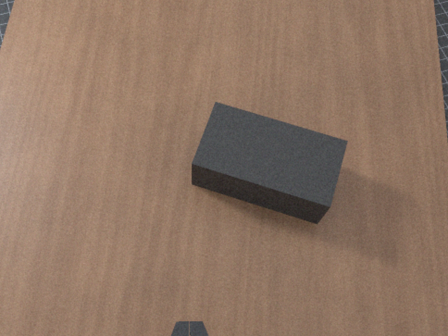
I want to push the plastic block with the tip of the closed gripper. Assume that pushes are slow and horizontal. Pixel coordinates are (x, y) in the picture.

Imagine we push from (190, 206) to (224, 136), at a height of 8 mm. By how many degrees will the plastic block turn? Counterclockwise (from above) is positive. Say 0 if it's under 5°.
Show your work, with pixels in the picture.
In the picture, it goes mostly up.
The center of mass is at (266, 163). Projected to the push's height, it's at (265, 167).
The push's line passes left of the center of mass.
Pushing up, left of the center of mass, turns it clockwise.
Answer: -39
